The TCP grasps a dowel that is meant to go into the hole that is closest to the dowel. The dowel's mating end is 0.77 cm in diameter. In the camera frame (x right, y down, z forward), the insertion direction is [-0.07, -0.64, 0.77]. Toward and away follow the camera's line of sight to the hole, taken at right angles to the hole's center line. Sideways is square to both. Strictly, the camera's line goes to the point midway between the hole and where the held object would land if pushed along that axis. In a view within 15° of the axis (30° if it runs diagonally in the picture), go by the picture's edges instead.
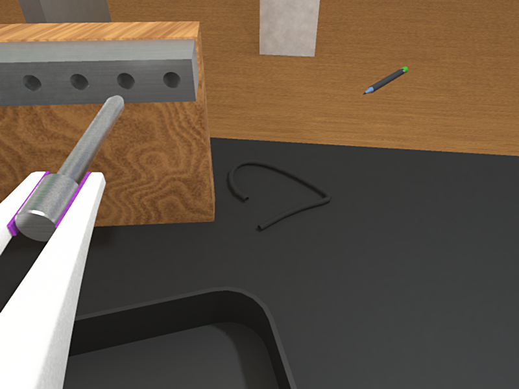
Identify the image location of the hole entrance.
[125, 81]
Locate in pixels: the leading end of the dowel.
[118, 100]
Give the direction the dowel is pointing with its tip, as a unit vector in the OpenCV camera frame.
[0.02, -0.64, 0.77]
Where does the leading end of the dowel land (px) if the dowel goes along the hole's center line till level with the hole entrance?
[128, 77]
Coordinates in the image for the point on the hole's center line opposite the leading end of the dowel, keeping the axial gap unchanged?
[115, 104]
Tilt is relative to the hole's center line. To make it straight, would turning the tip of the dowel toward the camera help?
No
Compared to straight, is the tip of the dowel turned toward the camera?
Yes
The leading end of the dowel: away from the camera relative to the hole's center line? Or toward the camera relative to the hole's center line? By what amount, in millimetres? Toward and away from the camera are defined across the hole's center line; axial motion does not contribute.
Toward, 2.6 mm
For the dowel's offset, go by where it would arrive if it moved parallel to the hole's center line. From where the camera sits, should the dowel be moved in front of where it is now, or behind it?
behind
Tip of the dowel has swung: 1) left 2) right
2
